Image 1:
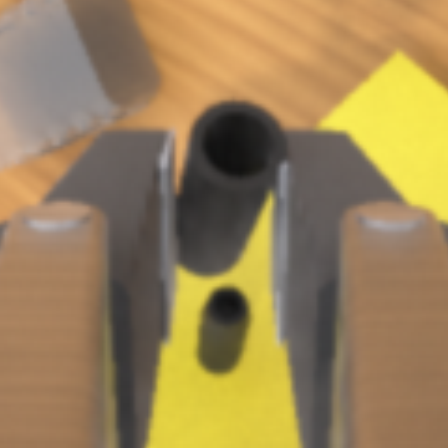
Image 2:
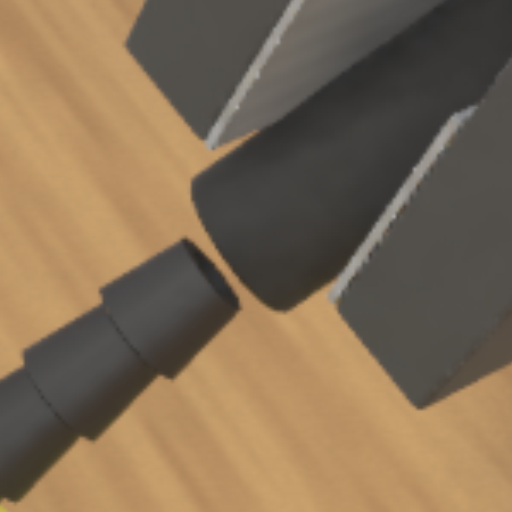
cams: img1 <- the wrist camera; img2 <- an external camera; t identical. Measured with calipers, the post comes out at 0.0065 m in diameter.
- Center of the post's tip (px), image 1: (227, 305)
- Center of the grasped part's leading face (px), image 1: (206, 241)
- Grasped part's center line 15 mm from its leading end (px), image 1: (221, 194)
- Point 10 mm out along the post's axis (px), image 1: (232, 277)
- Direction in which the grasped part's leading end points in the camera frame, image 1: [-0.13, 0.34, 0.93]
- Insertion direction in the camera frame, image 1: [-0.05, 0.37, 0.93]
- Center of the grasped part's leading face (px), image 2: (236, 247)
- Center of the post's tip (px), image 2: (212, 273)
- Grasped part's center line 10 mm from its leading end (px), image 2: (378, 148)
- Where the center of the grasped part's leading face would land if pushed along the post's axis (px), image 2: (229, 253)
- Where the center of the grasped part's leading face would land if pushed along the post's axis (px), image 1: (206, 242)
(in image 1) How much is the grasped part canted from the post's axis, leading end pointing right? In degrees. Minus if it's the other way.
-5
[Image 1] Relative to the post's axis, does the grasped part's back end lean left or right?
Right
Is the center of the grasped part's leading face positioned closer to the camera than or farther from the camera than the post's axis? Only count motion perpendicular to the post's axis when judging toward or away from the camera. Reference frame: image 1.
Farther
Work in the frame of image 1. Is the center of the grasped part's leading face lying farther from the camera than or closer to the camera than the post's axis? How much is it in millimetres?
7.5 mm farther
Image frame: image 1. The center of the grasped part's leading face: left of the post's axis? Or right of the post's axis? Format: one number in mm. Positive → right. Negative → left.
-3.5
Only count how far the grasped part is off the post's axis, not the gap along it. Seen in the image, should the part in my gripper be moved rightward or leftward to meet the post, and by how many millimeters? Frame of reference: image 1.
Rightward, 3.5 mm
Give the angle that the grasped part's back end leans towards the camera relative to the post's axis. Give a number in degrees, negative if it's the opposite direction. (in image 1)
1
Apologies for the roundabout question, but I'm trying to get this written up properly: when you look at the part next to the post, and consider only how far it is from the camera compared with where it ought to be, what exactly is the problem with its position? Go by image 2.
It's too far from the camera
